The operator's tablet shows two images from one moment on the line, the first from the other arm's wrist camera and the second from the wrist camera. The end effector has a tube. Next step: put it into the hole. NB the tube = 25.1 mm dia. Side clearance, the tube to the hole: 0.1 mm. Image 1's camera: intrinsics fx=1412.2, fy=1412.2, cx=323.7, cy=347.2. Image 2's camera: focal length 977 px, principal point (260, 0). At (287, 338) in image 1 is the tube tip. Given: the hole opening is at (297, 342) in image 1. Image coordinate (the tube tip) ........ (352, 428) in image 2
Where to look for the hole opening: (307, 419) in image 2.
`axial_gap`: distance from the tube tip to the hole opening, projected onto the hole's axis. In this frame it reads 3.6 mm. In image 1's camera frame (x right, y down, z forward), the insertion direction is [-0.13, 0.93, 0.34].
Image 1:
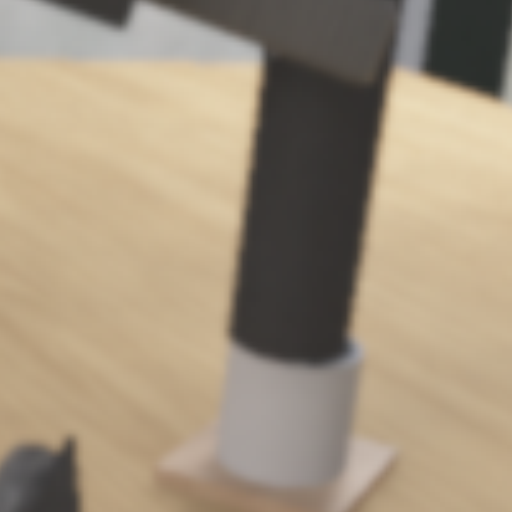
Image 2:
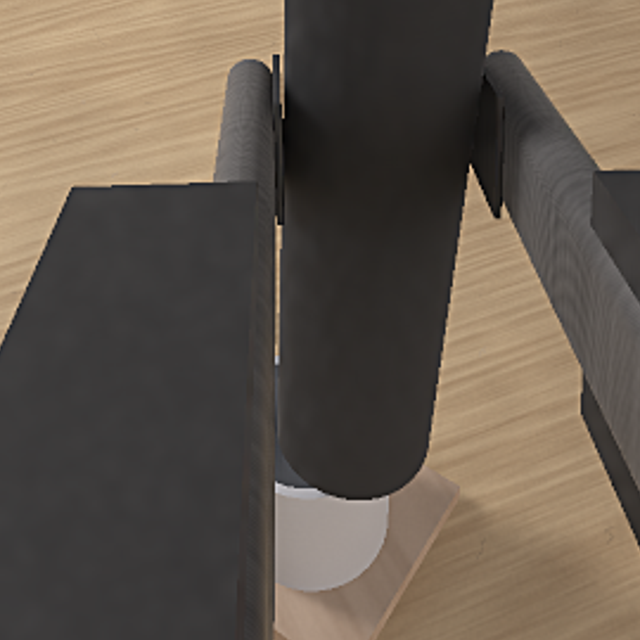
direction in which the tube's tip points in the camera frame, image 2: [0.00, 0.86, 0.51]
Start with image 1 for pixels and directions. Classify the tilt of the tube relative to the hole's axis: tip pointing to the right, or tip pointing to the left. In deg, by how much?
left, 1°
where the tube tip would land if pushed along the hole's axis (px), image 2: (352, 441)
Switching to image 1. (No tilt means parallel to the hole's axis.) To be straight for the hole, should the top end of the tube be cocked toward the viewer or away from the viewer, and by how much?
Away from the viewer, 3°
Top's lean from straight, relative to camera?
3° toward the camera.
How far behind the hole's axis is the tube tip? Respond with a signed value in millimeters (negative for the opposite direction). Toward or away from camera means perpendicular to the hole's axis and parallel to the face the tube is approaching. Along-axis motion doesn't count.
-8.5
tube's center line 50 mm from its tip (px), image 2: (371, 201)
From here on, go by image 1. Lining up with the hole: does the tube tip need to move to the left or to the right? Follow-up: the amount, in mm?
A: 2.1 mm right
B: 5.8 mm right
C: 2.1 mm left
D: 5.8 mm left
A
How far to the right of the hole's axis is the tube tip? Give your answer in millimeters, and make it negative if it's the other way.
-2.1
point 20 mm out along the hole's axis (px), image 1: (309, 251)
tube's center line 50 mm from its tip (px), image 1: (322, 97)
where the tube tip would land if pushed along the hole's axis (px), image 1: (285, 354)
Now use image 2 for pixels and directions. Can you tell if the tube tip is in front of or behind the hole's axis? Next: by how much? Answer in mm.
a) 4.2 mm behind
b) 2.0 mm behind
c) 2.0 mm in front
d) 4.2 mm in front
d
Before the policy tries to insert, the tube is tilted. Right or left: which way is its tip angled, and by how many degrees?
Left, 3 degrees
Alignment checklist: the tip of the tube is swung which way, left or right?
left
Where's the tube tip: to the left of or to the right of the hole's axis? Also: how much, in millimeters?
right, 7.7 mm
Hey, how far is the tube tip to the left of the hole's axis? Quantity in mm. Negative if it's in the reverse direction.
-7.7
